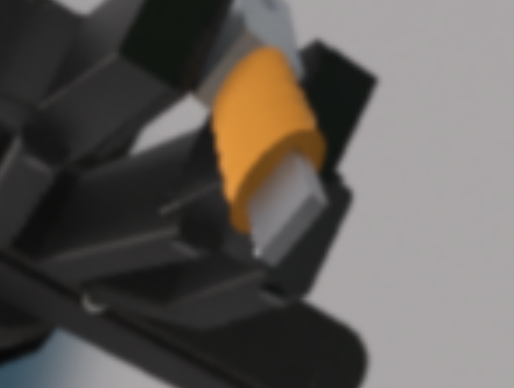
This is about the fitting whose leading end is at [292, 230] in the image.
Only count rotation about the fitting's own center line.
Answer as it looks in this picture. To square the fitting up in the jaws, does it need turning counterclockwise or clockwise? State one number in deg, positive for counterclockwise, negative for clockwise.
6.6
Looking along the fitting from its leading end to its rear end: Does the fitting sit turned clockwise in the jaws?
yes
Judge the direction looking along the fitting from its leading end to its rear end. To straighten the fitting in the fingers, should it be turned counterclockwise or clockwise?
counterclockwise
